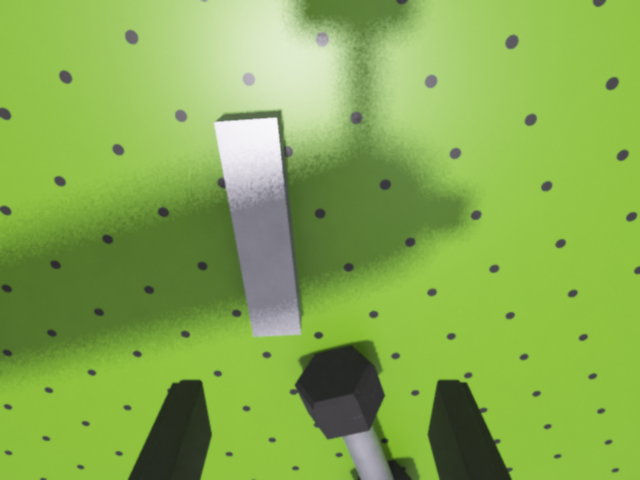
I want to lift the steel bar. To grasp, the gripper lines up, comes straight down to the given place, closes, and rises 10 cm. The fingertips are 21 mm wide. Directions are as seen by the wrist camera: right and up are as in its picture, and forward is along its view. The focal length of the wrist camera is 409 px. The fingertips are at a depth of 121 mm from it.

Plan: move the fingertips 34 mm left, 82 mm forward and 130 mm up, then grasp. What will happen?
The fingers miss it, and close on air.

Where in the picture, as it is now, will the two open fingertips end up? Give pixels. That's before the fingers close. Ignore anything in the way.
(184, 78) and (317, 78)

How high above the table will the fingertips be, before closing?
8 mm

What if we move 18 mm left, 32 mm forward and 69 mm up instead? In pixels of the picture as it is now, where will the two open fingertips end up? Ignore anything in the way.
(182, 187) and (358, 186)

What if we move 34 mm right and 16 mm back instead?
(322, 435) and (580, 434)

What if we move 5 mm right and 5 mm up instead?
(226, 391) and (449, 391)

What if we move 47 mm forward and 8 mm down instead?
(239, 381) and (400, 380)

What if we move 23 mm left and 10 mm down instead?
(130, 442) and (353, 441)

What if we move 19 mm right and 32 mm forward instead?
(281, 373) and (458, 373)

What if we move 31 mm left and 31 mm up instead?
(104, 304) and (328, 303)
